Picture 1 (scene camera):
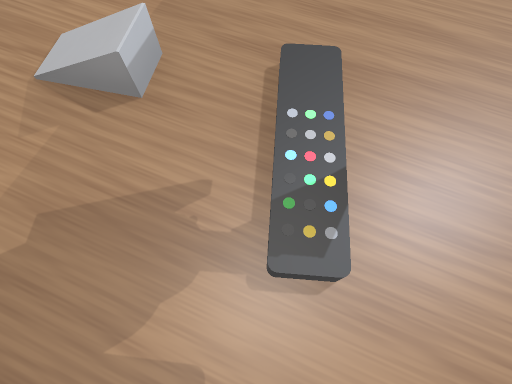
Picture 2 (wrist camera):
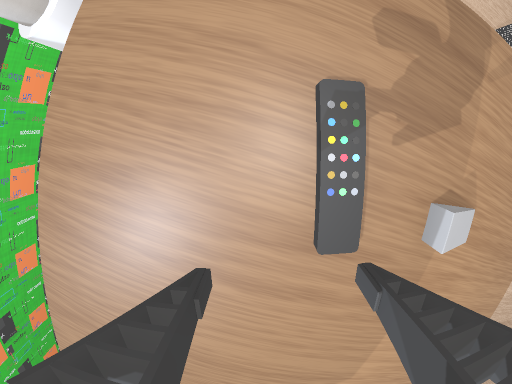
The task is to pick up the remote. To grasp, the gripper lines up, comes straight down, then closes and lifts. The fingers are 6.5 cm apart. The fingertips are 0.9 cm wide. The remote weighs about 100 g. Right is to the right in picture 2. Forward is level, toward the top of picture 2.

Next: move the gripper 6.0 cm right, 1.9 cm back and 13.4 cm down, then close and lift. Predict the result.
It's held firmly, and lifts cleanly.

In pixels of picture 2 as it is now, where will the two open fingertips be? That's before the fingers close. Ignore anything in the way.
(300, 221) and (362, 218)
